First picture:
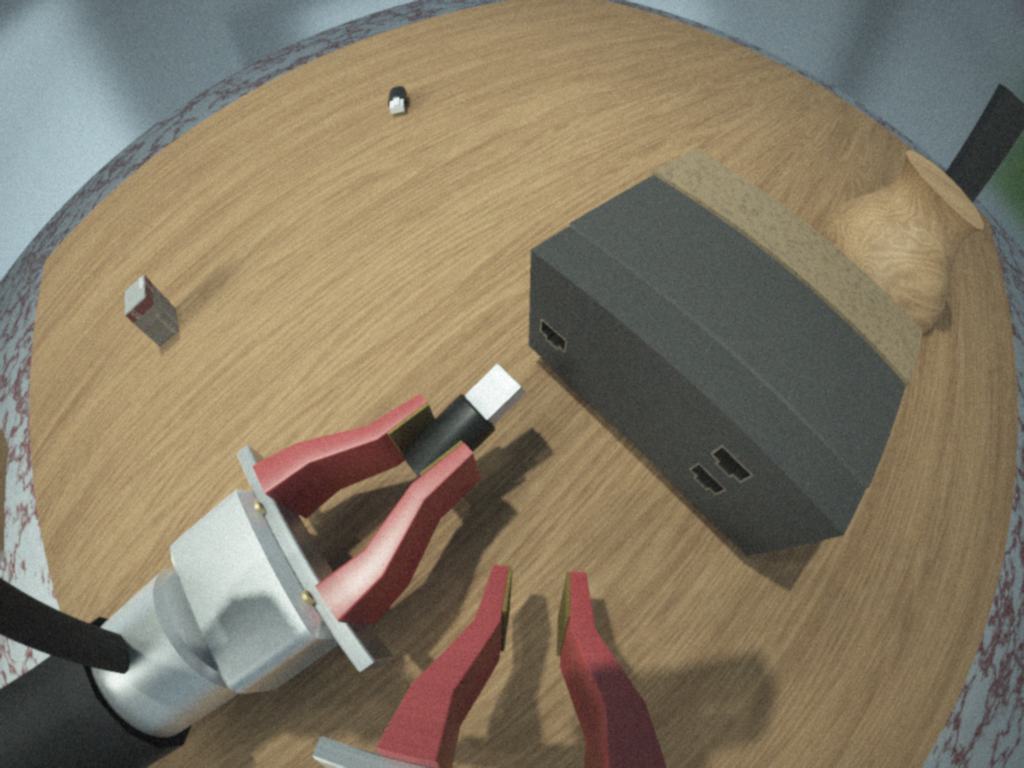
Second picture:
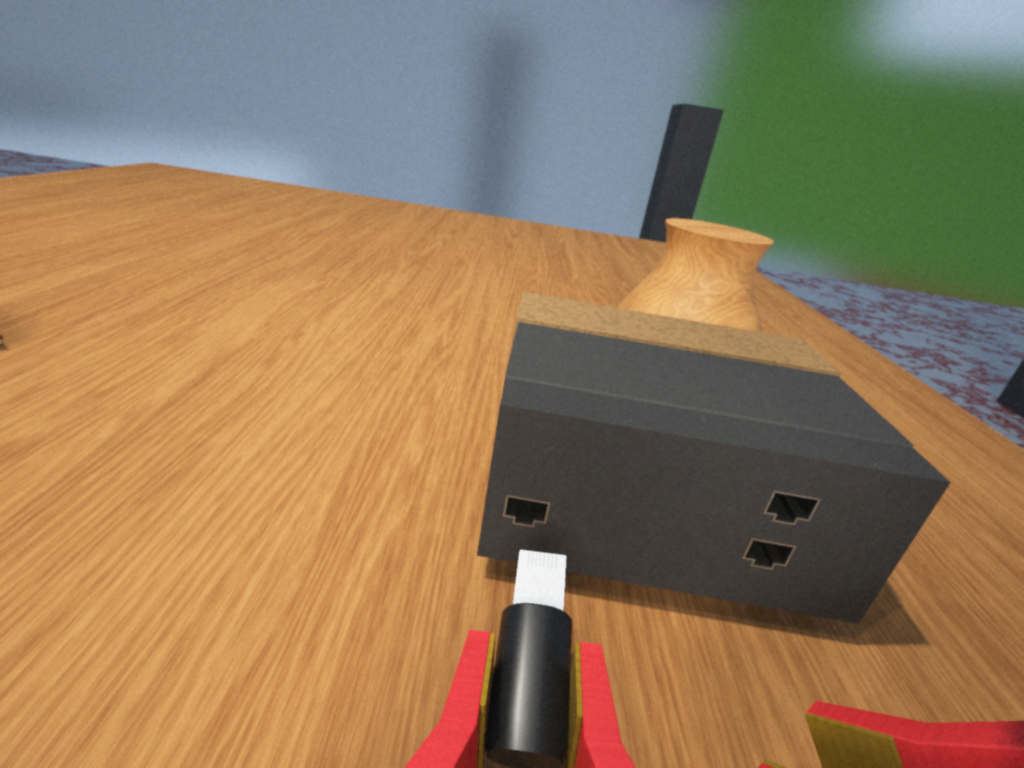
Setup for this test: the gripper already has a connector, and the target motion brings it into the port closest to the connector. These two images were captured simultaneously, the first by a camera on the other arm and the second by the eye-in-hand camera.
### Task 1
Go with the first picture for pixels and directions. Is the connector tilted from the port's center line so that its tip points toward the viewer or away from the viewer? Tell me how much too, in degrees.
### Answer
14 degrees toward
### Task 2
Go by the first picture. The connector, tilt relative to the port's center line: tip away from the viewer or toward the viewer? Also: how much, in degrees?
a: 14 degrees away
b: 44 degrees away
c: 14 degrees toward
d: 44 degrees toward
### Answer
c
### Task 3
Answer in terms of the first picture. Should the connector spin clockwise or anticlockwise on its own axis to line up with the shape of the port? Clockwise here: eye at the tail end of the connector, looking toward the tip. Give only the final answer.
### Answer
Clockwise
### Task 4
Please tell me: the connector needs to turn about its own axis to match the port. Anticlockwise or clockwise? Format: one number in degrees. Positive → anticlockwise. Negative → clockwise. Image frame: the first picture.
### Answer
-5
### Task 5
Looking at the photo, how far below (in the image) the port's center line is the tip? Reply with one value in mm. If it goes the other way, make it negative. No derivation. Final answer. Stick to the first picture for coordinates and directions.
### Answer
3
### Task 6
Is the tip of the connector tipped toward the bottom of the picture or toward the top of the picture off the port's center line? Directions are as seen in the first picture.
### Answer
Up
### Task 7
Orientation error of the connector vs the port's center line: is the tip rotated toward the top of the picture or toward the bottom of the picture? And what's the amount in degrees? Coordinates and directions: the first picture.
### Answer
6 degrees up
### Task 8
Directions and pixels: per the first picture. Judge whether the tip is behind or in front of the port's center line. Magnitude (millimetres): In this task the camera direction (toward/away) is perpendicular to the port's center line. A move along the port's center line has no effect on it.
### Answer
7 mm in front
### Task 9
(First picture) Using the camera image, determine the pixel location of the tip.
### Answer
(511, 378)
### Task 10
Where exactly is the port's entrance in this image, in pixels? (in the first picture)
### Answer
(553, 335)
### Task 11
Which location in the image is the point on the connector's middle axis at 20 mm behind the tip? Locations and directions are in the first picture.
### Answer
(468, 421)
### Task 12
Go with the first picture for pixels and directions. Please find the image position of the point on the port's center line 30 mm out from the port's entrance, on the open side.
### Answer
(489, 385)
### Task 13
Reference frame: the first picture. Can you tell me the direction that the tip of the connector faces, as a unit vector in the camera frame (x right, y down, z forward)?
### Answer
[0.71, -0.70, 0.06]
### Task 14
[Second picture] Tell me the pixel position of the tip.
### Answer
(542, 559)
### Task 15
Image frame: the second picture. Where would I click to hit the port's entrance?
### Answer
(526, 509)
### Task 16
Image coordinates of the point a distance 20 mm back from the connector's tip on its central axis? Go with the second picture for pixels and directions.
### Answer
(535, 638)
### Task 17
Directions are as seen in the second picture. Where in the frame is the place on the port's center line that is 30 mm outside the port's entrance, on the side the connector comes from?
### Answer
(518, 587)
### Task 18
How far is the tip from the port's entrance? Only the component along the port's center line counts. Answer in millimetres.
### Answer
24 mm
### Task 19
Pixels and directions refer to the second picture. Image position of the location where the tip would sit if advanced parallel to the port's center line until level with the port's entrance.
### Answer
(545, 498)
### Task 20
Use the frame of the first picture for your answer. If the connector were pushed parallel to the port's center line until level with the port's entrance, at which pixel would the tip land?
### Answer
(564, 336)
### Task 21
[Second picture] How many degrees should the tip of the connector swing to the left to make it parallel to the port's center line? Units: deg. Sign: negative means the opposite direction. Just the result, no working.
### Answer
1
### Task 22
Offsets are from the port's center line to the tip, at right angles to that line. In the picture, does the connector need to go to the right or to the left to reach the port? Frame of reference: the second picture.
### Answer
It needs to go to the left.
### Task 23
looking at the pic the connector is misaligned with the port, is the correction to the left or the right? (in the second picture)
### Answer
to the left
